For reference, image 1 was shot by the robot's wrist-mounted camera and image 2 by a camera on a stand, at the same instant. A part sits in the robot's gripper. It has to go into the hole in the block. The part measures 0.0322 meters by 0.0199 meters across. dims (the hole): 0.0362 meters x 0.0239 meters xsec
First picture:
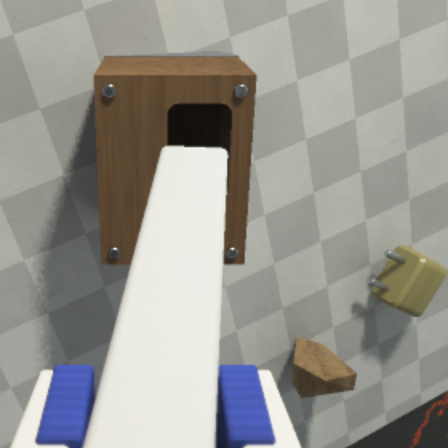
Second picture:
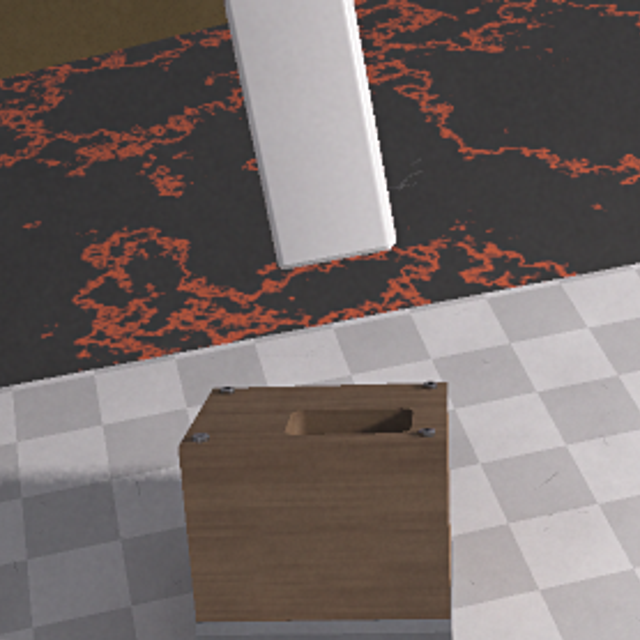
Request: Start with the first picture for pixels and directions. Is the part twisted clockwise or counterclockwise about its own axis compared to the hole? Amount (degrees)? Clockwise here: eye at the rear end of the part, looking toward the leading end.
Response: 0 degrees

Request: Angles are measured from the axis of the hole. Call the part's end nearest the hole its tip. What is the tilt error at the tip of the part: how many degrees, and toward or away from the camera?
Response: 7° toward the camera

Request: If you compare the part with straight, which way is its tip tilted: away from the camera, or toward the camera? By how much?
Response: Toward the camera, 7 degrees
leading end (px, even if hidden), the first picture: [193, 194]
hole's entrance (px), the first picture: [198, 152]
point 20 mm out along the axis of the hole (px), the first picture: [202, 167]
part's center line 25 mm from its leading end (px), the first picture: [187, 235]
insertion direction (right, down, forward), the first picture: [0.00, -0.42, 0.91]
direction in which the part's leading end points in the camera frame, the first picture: [0.11, -0.55, 0.83]
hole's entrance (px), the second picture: [349, 421]
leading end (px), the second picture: [339, 257]
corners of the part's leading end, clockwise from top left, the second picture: [283, 269], [291, 264], [393, 245], [389, 249]
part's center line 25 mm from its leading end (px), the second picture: [321, 166]
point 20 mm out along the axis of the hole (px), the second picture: [346, 353]
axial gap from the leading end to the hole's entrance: 46.4 mm
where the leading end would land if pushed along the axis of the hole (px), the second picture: [347, 416]
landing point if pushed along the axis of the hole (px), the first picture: [186, 155]

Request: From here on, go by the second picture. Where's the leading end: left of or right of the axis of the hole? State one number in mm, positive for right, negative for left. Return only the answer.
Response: -0.7
